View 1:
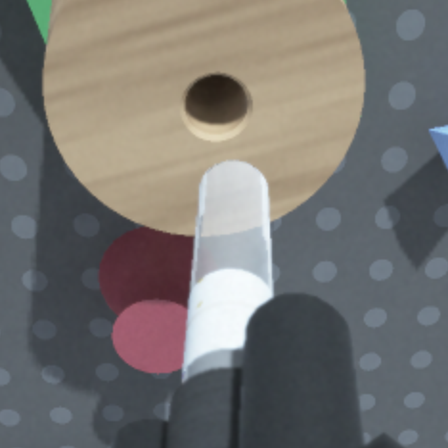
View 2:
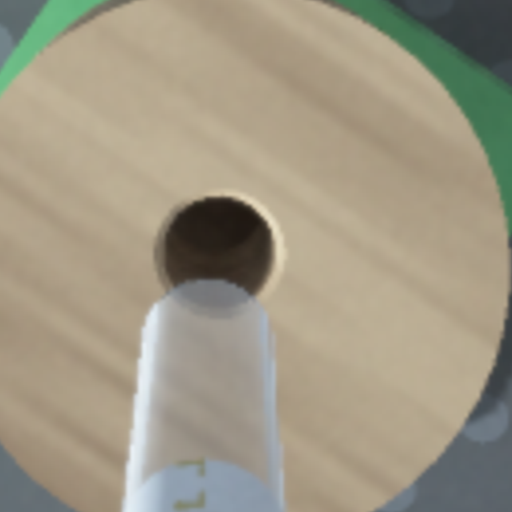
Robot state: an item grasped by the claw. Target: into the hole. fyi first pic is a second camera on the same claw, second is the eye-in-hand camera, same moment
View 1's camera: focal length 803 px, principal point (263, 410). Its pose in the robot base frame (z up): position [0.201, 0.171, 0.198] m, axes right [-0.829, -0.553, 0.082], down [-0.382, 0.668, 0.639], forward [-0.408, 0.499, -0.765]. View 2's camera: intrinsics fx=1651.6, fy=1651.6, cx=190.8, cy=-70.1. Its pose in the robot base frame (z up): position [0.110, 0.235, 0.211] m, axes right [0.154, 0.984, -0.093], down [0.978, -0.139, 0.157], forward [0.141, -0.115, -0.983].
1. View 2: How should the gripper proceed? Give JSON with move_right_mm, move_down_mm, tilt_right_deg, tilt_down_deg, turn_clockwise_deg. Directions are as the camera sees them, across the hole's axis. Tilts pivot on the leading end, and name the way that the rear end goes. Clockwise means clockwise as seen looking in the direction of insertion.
{"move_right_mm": 1.5, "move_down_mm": -0.7, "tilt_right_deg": 1, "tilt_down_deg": -9, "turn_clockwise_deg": 0}
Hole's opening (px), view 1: (216, 108)
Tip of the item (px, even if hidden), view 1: (233, 190)
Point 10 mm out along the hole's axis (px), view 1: (221, 136)
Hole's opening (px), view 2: (219, 254)
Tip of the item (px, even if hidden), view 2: (208, 335)
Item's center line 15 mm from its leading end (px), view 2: (206, 416)
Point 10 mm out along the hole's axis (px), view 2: (221, 276)
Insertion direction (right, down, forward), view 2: [0.00, -0.02, 1.00]
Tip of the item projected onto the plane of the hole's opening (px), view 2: (205, 261)
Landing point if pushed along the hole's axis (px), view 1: (218, 99)

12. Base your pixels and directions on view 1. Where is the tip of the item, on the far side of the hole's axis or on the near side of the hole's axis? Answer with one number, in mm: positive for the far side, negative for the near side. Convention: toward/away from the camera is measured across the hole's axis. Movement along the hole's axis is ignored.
-1.5
